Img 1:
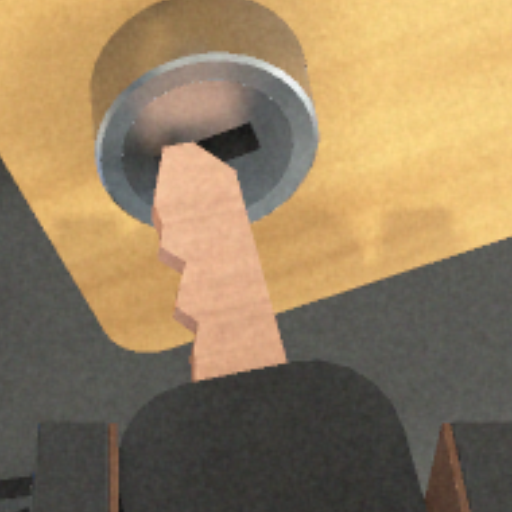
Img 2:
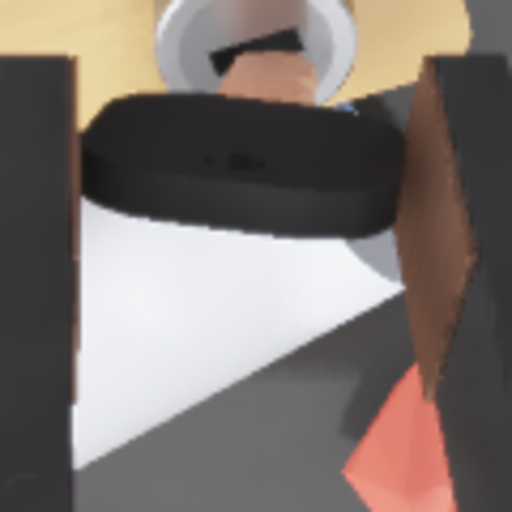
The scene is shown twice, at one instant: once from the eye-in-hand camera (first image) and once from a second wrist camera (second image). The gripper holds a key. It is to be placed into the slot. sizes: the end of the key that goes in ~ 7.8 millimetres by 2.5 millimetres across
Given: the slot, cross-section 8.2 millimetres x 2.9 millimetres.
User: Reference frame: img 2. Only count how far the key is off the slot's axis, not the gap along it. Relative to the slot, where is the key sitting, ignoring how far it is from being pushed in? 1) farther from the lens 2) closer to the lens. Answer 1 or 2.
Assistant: 1
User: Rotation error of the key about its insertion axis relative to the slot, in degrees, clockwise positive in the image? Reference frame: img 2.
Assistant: +23
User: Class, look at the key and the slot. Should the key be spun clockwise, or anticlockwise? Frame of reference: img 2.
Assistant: anticlockwise
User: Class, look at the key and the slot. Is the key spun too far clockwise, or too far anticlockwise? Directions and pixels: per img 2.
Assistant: clockwise
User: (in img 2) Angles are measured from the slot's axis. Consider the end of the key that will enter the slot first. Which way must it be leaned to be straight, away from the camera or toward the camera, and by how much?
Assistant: Toward the camera, 25°
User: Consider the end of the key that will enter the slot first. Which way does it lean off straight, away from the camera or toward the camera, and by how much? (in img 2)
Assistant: Away from the camera, 25°
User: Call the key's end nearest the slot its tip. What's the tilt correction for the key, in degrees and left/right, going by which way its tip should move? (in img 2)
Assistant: 7° left
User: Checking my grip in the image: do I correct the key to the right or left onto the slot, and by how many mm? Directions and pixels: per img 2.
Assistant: Left, 2.4 mm
